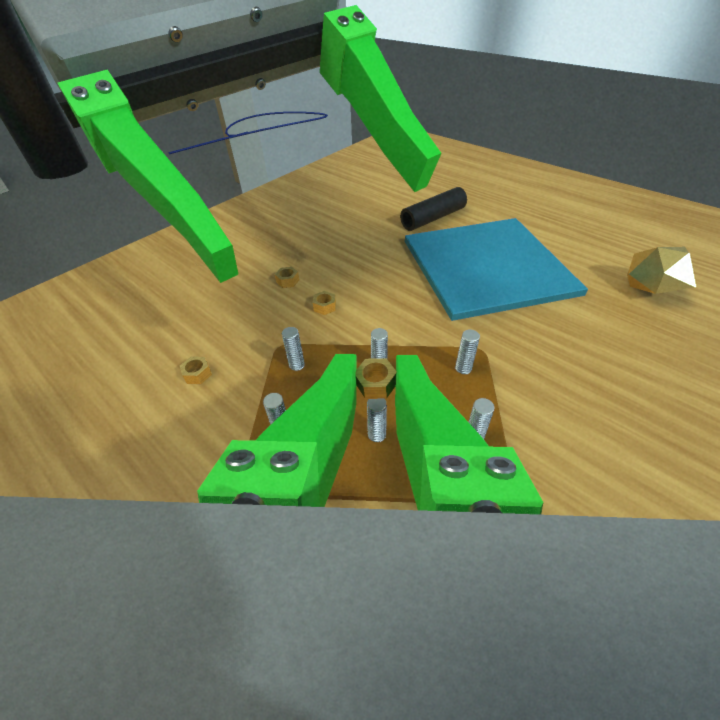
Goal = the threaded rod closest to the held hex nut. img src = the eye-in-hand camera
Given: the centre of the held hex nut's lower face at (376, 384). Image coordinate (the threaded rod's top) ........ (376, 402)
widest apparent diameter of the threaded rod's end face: 20 px
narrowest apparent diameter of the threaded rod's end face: 16 px
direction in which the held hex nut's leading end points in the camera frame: [0.10, 0.68, 0.73]
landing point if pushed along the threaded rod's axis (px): (376, 412)
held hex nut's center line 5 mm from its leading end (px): (375, 375)
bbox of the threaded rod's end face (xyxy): [367, 395, 386, 410]
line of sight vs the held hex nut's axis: 39 deg
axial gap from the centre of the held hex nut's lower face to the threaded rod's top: 16.5 mm
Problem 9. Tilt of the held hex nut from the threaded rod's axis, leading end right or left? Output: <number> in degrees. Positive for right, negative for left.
4
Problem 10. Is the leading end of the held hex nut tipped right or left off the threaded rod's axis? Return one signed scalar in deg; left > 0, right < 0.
-4
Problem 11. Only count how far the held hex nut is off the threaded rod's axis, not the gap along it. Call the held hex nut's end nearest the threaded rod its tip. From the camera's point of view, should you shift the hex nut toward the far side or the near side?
The far side
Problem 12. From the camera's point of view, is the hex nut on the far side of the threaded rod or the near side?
The near side
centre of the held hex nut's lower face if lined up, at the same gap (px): (376, 375)
